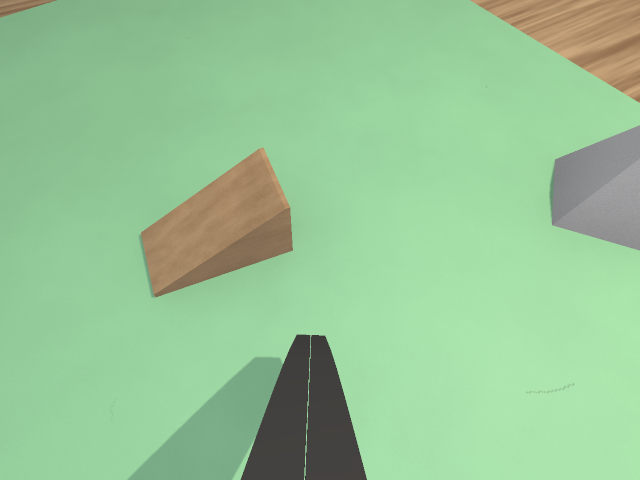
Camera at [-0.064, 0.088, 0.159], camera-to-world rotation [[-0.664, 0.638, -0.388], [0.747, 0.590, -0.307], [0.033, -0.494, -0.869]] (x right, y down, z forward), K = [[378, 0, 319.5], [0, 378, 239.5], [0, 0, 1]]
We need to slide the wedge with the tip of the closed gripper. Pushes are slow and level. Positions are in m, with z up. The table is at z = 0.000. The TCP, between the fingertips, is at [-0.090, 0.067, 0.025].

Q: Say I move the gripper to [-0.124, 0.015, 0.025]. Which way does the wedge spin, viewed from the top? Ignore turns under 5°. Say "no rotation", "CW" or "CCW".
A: CCW
